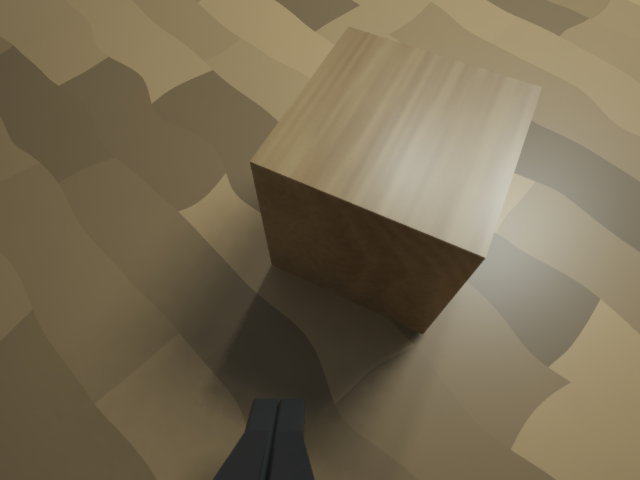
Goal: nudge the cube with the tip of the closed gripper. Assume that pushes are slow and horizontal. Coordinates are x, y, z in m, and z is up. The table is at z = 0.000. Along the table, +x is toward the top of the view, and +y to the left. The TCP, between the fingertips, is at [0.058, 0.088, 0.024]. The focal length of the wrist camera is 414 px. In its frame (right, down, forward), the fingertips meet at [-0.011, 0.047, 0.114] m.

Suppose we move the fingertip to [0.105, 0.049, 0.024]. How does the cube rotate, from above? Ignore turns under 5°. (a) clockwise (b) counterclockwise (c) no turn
b

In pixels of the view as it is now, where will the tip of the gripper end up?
[402, 258]

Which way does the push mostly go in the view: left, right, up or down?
up

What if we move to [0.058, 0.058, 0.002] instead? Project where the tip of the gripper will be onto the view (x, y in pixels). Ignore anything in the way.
[377, 419]

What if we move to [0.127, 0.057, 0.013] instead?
[369, 218]
